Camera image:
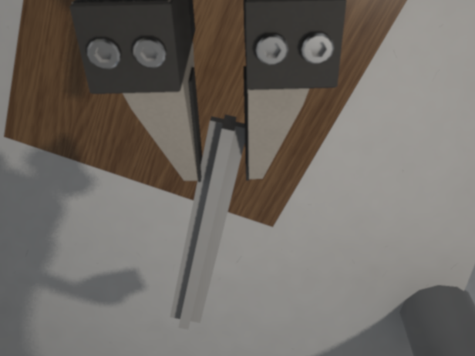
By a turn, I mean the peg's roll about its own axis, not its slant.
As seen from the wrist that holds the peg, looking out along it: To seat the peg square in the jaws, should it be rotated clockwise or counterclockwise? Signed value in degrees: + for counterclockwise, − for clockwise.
+3
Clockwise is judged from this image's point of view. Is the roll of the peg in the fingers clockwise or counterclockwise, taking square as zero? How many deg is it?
clockwise, 3 degrees
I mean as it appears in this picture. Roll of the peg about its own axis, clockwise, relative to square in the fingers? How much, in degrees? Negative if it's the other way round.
+3
